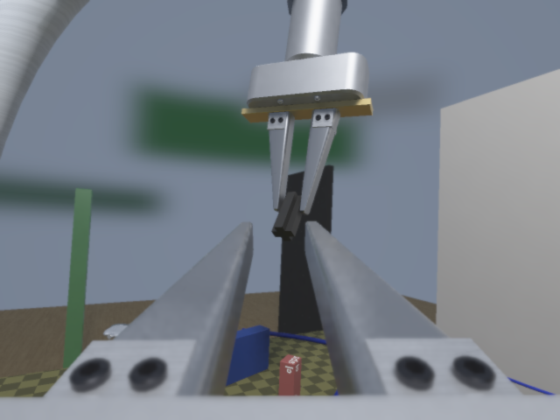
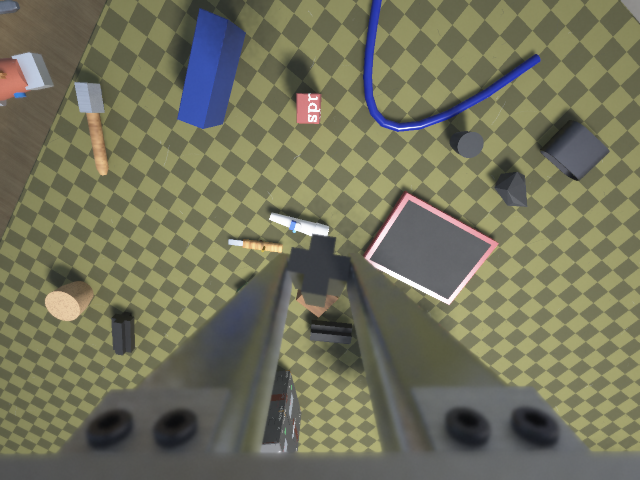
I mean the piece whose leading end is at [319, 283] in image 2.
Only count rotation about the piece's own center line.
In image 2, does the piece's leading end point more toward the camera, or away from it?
away

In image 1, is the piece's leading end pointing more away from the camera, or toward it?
toward

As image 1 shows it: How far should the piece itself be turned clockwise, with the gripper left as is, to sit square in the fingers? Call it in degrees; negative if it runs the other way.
11

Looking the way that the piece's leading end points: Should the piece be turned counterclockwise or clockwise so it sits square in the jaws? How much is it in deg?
11° counterclockwise
